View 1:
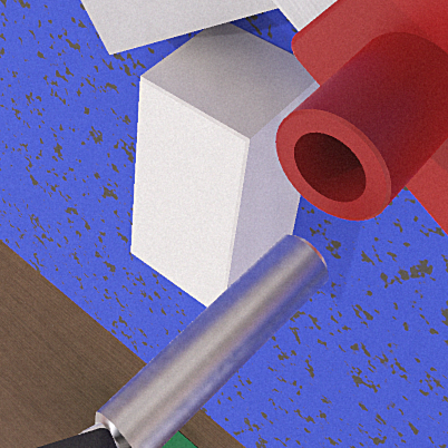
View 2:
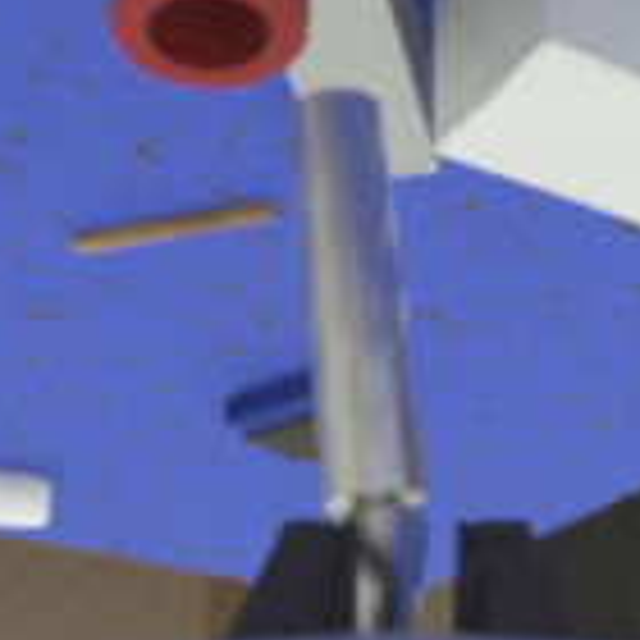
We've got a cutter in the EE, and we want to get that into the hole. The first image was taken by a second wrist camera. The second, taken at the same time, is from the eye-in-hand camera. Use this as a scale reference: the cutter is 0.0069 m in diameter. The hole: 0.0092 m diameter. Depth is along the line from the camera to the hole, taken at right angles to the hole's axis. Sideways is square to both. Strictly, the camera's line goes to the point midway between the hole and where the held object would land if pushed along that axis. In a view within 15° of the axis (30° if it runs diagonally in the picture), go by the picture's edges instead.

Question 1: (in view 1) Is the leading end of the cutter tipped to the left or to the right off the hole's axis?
Right
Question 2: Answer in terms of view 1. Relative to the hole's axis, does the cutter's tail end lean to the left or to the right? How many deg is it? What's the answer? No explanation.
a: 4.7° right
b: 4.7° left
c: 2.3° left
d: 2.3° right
c
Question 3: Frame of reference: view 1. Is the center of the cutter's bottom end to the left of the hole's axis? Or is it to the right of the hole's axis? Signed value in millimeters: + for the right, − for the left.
4.9
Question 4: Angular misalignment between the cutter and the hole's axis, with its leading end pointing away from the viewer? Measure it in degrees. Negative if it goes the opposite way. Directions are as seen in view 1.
-12.6
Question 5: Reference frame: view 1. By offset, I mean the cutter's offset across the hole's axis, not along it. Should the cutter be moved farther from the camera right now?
No
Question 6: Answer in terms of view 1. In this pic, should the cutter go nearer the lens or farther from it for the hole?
Nearer
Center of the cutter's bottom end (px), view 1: (308, 255)
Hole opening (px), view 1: (329, 167)
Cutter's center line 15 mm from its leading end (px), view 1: (218, 342)
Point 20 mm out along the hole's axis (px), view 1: (224, 273)
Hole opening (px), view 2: (208, 32)
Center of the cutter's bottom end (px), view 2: (333, 104)
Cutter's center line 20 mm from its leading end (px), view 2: (360, 362)
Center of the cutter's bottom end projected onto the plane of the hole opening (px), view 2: (335, 54)
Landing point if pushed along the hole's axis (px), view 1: (329, 231)
